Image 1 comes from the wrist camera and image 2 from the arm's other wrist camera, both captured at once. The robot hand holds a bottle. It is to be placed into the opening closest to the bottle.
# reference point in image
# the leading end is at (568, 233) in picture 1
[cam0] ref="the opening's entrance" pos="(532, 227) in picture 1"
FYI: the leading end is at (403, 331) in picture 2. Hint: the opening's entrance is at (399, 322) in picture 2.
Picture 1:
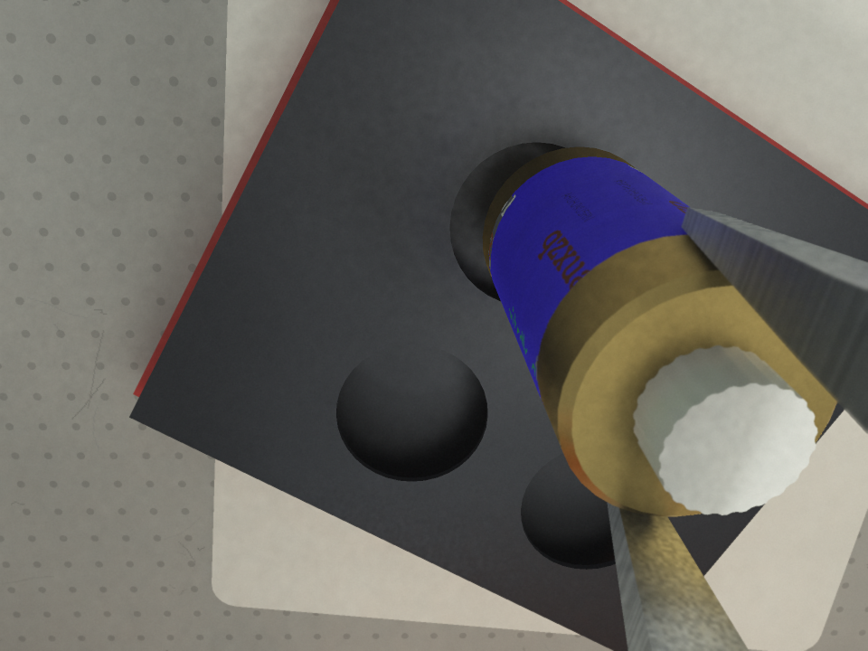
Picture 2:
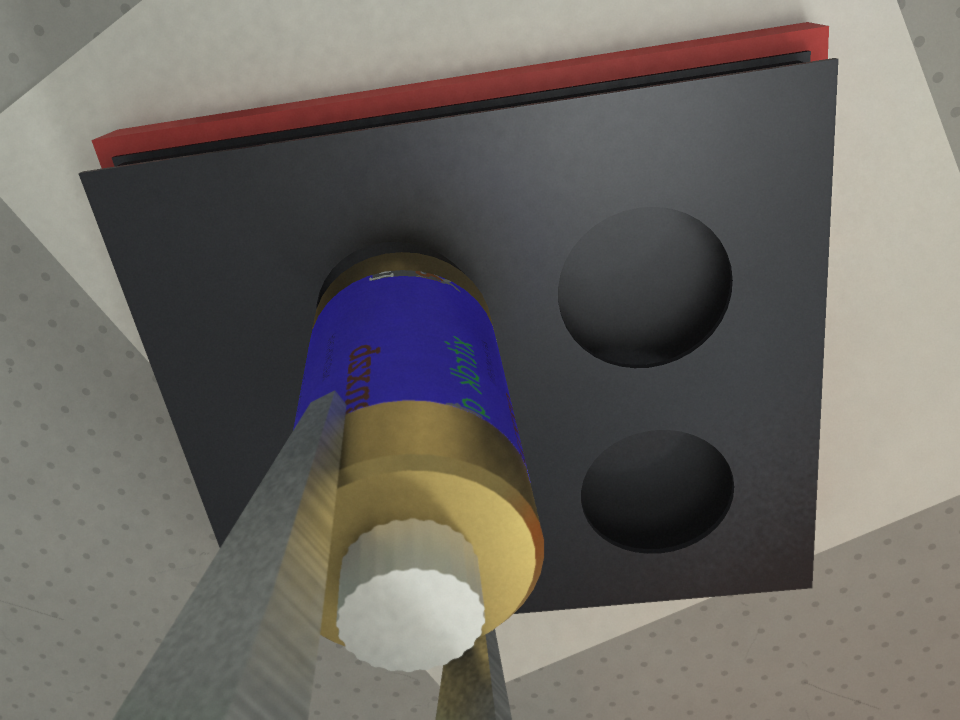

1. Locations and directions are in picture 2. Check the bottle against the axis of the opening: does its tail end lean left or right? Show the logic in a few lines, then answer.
Leading end at (403, 331)
50 mm back along its center line: (406, 433)
If it were straight, that would be at (377, 422)
The difference has a component of 31.2 px right
At about 4.33 px/mm, that's 31.2 / 4.33 = 7.2 mm
Its tail end leans asin(7.2 / 50) = 8° that way, so its leading end points left
Final answer: right
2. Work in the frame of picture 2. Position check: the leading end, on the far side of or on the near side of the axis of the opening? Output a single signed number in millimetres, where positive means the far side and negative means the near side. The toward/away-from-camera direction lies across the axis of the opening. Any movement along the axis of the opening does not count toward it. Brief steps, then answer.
Picture 2: leading end at (403, 331), opening at (399, 322)
Picture 1: leading end at (568, 233), opening at (532, 227)
Let g be the gap along the axis, d the offset away from picture 2's camera, and s the offset to the right in picture 2
s ≈ 2.0 mm
In picture 2 it looks 2.3 mm out along the axis: 0.43 g + 0.9 d - 0.01 s = 2.3
In picture 1 it looks 6.8 mm across the axis (right is positive): -0.99 d - 0.13 s = 6.8
Solving: g = 20.3 mm, d = -7.1 mm
Final answer: -7.1
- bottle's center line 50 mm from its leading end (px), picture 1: (623, 305)
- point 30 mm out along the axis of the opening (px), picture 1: (549, 247)
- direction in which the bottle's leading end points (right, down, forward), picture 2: [-0.10, -0.50, 0.86]
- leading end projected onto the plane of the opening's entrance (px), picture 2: (411, 304)
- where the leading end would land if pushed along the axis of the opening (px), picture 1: (554, 220)
